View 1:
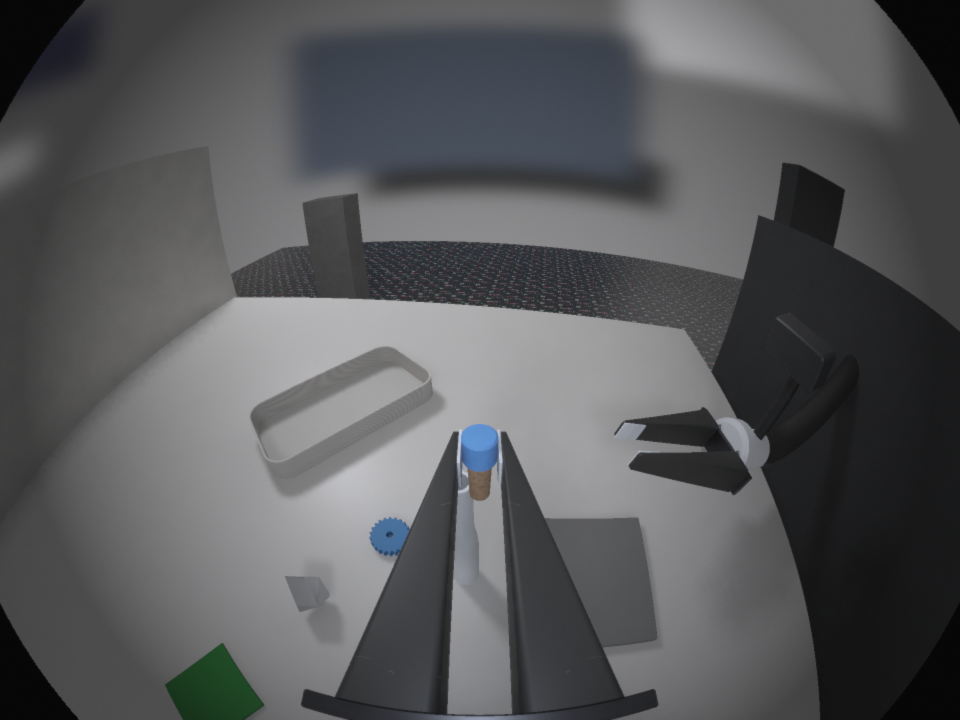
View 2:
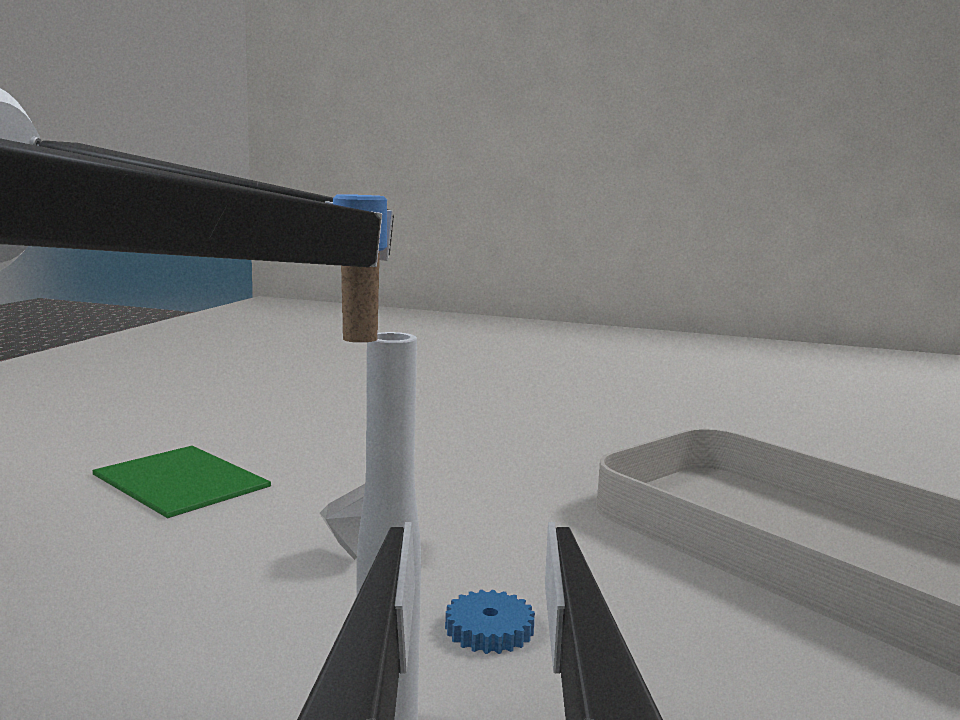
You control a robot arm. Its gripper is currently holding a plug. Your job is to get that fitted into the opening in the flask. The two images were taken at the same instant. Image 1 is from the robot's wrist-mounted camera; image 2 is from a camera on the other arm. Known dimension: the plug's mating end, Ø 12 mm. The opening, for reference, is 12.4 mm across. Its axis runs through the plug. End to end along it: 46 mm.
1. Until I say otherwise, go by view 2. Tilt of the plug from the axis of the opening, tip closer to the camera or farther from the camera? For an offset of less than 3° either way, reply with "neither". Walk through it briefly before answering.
If it were straight, the plug would be seen about 78° from end-on
It's seen about 78° from end-on
Its upper end leans 78 - 78 = 0°
So: neither
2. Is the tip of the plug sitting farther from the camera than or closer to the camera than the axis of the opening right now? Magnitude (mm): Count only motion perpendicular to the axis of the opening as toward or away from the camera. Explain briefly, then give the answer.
View 2: tip at [360, 339], opening at [392, 336]
View 1: tip at [479, 492], opening at [457, 481]
Let g be the gap along the axis, d the offset away from view 2's camera, and s the offset to the right in view 2
s ≈ -10.5 mm
In view 2 it looks -0.9 mm out along the axis: 0.98 g + 0.2 d = -0.9
In view 1 it looks 11.2 mm across the axis (right is positive): -1.0 d - 0.09 s = 11.2
Solving: g = 1.2 mm, d = -10.3 mm
So: 10.3 mm closer
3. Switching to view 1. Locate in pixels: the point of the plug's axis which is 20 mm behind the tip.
[479, 470]
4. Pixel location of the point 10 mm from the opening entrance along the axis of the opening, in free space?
[456, 470]
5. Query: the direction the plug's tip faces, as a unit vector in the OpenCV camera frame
[0.00, 0.83, 0.56]
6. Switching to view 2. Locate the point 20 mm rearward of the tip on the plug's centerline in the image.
[360, 277]
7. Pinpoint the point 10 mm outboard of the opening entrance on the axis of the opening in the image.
[392, 307]
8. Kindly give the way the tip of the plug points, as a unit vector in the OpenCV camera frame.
[-0.03, 0.97, 0.23]
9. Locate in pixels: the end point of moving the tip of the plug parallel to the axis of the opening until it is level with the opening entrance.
[360, 342]
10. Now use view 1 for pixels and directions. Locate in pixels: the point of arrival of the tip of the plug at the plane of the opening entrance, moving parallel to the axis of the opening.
[479, 493]
